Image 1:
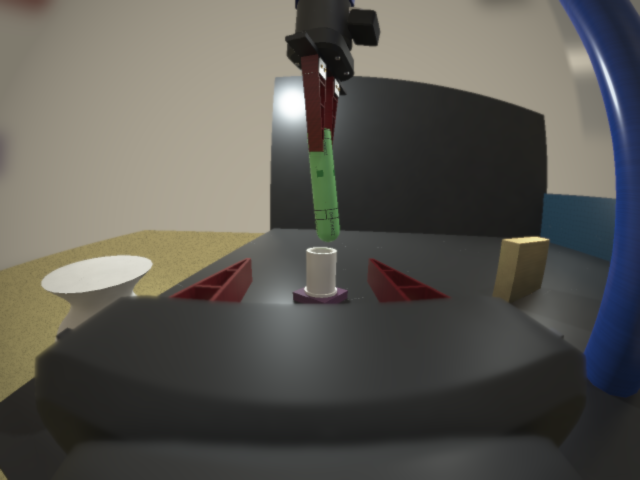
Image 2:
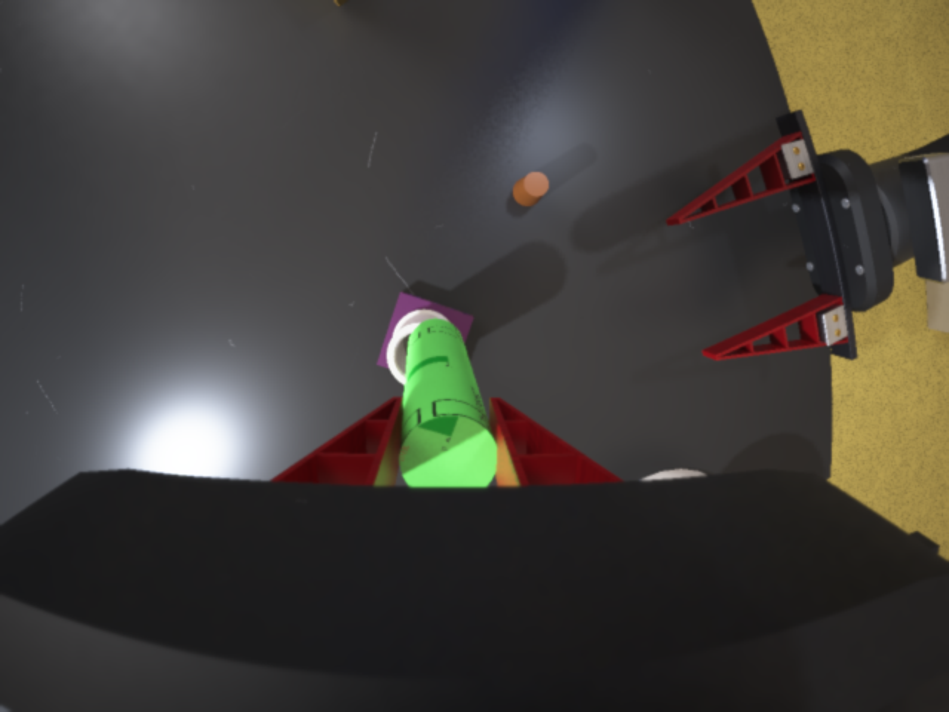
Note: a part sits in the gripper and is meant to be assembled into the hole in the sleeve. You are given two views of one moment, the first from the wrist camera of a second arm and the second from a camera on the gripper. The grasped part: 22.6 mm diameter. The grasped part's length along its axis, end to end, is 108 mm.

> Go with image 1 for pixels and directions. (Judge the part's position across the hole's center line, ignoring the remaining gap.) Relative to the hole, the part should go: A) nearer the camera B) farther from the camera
B
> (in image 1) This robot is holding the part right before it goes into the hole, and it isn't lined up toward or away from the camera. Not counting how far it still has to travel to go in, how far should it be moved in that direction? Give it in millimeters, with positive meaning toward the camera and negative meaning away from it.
-10 mm
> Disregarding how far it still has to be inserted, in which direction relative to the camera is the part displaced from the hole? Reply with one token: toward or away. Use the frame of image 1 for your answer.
toward
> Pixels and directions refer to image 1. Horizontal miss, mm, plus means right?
7 mm
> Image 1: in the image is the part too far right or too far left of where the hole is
too far right
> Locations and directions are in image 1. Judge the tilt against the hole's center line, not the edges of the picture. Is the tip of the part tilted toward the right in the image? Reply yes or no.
yes
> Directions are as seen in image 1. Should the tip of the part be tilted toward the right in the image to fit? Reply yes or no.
no
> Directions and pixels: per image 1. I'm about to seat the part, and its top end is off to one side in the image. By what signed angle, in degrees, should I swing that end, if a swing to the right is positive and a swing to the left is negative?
7°
